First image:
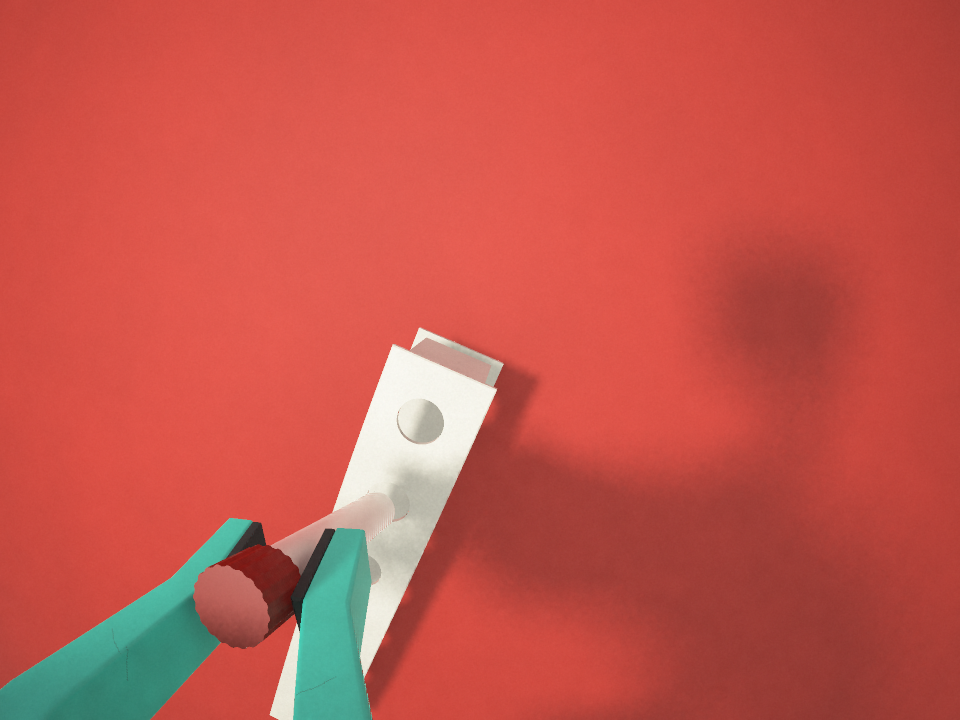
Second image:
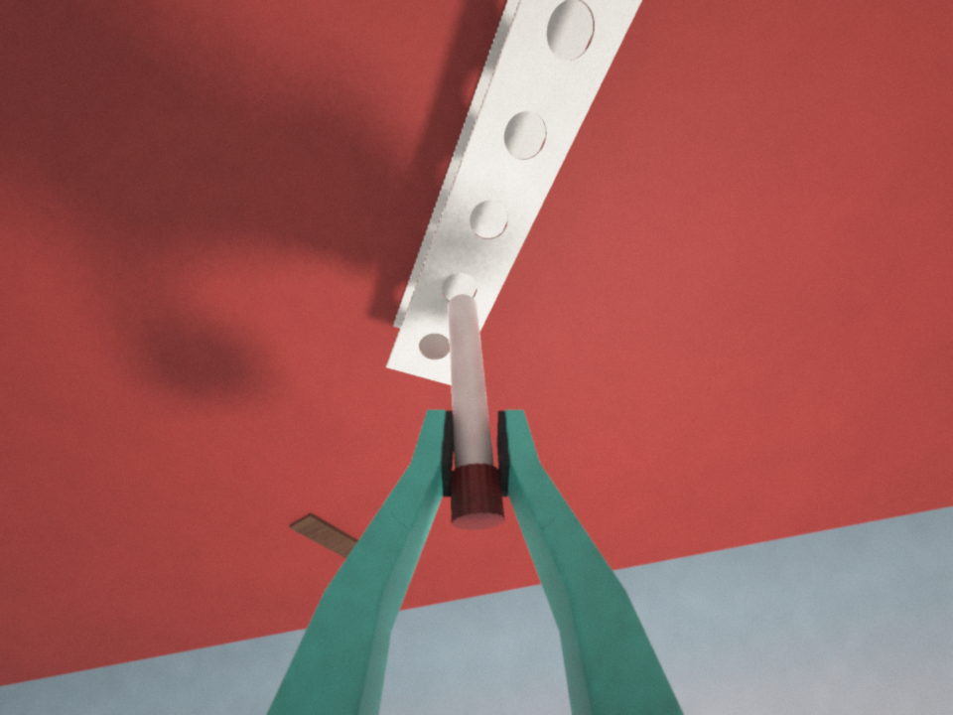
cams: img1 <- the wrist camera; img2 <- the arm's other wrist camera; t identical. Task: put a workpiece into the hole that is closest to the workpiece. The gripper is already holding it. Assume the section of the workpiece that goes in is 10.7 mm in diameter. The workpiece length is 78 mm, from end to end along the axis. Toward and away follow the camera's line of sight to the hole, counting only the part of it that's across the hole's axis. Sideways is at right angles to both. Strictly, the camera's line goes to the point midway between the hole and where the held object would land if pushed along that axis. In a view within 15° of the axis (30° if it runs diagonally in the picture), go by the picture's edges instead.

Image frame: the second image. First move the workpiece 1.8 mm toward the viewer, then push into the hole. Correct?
No. Tilt the workpiece's tail end 16° toward the viewer, pivoting on its tip. Then make that move, and slide it straight in.
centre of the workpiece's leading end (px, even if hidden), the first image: [377, 509]
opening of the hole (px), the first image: [387, 502]
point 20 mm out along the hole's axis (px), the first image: [368, 535]
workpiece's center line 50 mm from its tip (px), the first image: [305, 558]
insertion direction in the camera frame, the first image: [0.11, -0.20, 0.97]
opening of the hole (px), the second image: [459, 289]
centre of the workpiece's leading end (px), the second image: [462, 303]
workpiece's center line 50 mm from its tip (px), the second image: [471, 423]
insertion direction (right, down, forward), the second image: [-0.08, -0.58, 0.81]
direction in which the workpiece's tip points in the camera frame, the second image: [-0.07, -0.78, 0.62]
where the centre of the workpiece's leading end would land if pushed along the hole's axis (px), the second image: [461, 293]
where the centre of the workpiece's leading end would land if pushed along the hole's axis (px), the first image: [385, 496]
